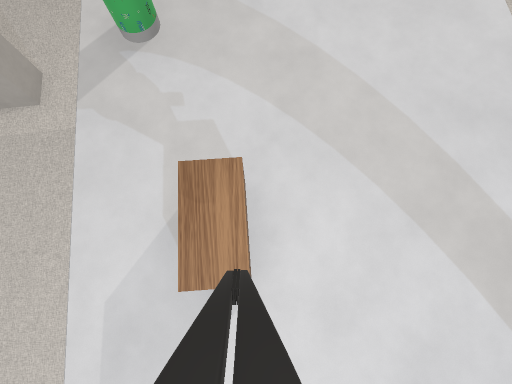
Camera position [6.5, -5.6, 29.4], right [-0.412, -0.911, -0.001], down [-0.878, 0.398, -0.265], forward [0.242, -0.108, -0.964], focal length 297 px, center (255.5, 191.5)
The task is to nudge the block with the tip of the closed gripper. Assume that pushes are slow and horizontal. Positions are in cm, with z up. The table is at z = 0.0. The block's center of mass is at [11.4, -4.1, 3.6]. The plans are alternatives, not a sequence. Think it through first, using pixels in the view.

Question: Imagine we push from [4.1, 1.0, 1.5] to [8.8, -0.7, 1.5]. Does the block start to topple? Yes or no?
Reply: Center of mass: [217, 227]
Path: [198, 332] to [197, 272]
The push is 1.5 cm up, and the edge of the base is 5.3 cm past the center of mass.
Tipping takes table friction over about 3.5, and most tables have less.
Answer: No

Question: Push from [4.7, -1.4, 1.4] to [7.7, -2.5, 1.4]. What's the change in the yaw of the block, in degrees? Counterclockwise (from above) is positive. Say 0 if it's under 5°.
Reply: Center of mass: [217, 227]
Path: [220, 312] to [219, 275]
Looking along the push, its line passes 0.3 cm left of the center of mass.
That leaves almost no lever to turn it.
Answer: 0

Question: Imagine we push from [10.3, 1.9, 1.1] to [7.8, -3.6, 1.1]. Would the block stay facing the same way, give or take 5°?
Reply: Center of mass: [217, 227]
Path: [165, 269] to [230, 268]
Looking along the push, its line passes 3.5 cm right of the center of mass.
Pushing on the right turns it counterclockwise.
Answer: No

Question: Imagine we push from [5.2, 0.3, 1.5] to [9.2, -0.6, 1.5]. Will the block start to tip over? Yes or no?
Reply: Center of mass: [217, 227]
Path: [200, 316] to [194, 268]
The push is 1.5 cm up, and the edge of the base is 5.2 cm past the center of mass.
Tipping takes table friction over about 3.5, and most tables have less.
Answer: No

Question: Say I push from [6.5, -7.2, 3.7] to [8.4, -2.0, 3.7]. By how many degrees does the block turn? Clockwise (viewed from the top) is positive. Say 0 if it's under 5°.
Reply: Center of mass: [217, 227]
Path: [274, 264] to [208, 269]
Looking along the push, its line passes 3.5 cm left of the center of mass.
Pushing on the left turns it clockwise.
Answer: 36

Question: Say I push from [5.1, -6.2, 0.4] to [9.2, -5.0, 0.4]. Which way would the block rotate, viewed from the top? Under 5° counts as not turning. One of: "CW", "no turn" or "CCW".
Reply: Center of mass: [217, 227]
Path: [268, 284] to [238, 249]
Looking along the push, its line passes 0.2 cm right of the center of mass.
The fingertip meets that side 54° from head-on, so it slides along it, and the force ends up left of the center of mass.
That turns it clockwise.
Answer: CW
